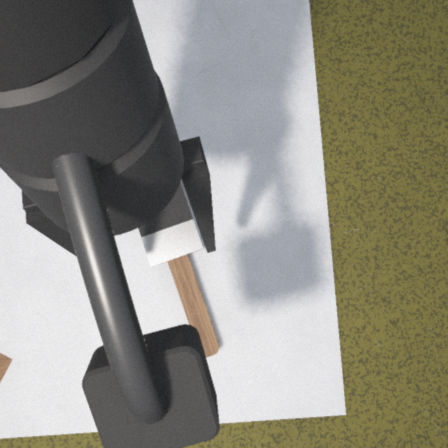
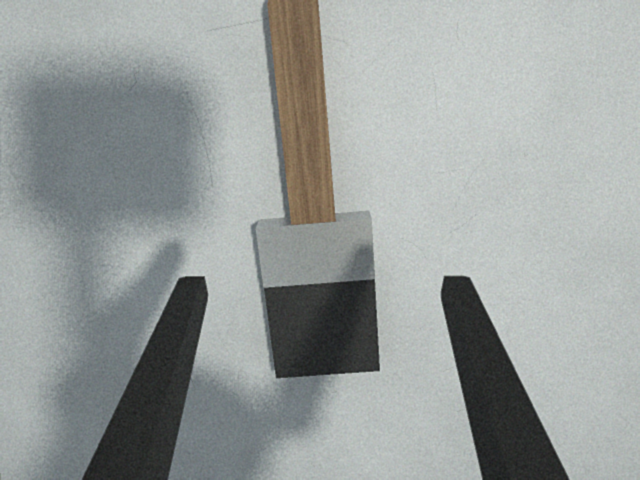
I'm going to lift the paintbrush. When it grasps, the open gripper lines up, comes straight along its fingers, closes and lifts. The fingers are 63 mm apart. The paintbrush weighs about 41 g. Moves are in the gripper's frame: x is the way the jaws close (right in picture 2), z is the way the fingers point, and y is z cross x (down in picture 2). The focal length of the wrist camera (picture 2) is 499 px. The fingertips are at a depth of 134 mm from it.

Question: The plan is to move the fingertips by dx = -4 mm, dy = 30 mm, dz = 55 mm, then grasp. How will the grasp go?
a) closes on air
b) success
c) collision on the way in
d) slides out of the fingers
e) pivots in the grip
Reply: a
